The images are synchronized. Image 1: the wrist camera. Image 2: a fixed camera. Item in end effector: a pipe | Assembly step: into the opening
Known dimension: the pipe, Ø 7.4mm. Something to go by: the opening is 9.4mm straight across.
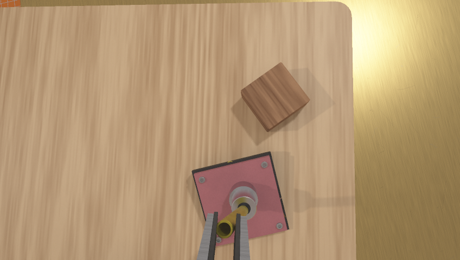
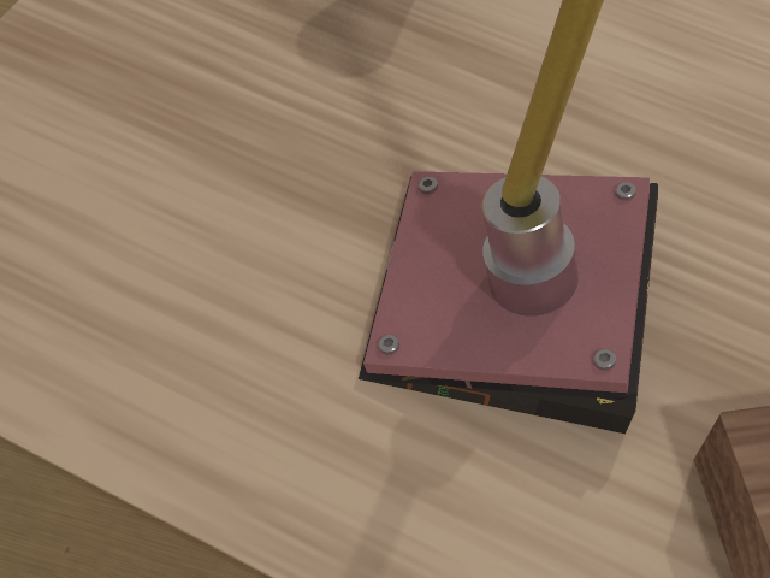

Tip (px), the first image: (243, 210)
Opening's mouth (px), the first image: (244, 208)
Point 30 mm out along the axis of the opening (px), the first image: (245, 227)
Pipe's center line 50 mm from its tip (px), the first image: (235, 218)
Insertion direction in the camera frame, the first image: [0.02, -0.13, 0.99]
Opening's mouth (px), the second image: (520, 201)
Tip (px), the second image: (517, 194)
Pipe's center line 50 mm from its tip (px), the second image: (572, 31)
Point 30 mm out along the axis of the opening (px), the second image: (505, 108)
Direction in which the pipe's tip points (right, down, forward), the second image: [-0.12, 0.56, 0.82]
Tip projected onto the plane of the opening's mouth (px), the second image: (517, 198)
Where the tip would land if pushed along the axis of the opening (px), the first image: (242, 210)
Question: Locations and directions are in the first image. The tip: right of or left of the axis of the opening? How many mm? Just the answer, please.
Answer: Left, 0.8 mm
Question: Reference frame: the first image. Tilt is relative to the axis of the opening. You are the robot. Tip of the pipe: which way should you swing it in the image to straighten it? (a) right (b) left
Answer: b
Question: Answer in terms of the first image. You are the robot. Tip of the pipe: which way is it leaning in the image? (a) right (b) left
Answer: a
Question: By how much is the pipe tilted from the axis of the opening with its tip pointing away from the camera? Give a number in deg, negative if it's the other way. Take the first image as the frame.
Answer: 18
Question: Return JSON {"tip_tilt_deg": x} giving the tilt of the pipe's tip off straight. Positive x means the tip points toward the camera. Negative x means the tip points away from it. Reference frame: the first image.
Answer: {"tip_tilt_deg": -18}
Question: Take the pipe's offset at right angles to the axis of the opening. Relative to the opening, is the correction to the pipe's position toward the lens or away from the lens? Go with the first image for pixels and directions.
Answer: Toward the lens
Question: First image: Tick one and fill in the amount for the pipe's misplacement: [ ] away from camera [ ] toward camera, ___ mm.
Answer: Away from camera, 0.9 mm
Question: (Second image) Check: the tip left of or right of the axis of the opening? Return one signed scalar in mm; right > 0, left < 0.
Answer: -0.5
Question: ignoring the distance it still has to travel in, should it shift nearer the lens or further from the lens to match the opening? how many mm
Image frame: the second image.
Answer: nearer the lens, 1.1 mm
